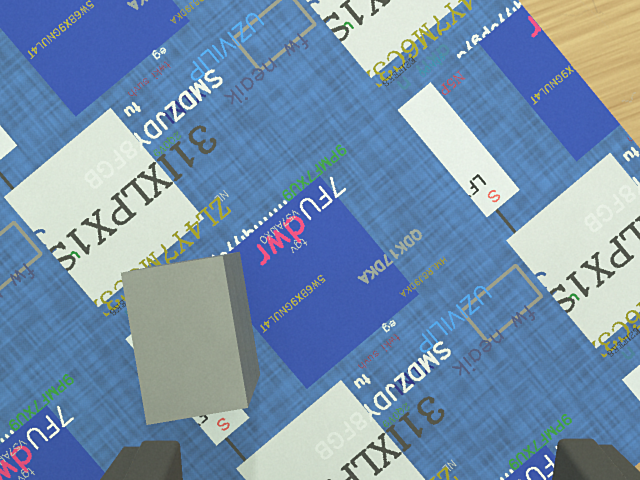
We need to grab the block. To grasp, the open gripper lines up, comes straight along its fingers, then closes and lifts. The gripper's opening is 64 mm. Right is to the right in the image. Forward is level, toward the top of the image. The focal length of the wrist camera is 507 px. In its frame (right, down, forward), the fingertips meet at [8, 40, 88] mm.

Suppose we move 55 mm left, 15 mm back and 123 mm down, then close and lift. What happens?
It's held firmly, and lifts cleanly.

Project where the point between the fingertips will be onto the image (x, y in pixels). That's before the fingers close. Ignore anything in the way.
[201, 369]
